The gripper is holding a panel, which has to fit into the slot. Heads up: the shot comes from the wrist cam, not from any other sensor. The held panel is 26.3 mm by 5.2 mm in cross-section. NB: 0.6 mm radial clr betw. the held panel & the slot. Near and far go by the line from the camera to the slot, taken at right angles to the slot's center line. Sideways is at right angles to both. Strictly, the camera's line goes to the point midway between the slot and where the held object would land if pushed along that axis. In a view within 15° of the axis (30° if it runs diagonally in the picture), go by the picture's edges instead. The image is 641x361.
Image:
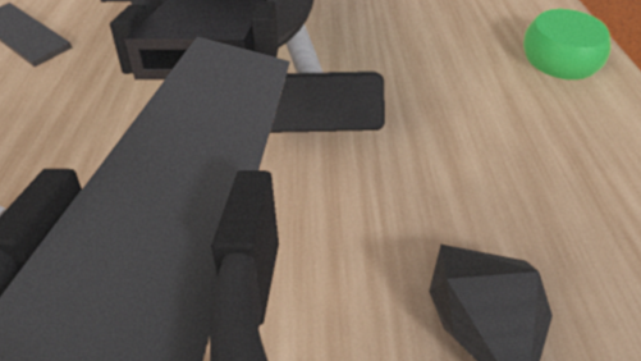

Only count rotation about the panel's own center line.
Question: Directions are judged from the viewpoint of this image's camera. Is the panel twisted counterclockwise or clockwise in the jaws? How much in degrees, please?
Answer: 16.5 degrees clockwise

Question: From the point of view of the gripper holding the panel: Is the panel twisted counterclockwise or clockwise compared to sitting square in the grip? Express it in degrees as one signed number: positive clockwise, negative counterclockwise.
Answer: +16.5

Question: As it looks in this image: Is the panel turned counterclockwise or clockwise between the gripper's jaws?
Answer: Clockwise

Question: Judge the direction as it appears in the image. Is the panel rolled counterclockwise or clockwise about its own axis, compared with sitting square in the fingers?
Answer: Clockwise
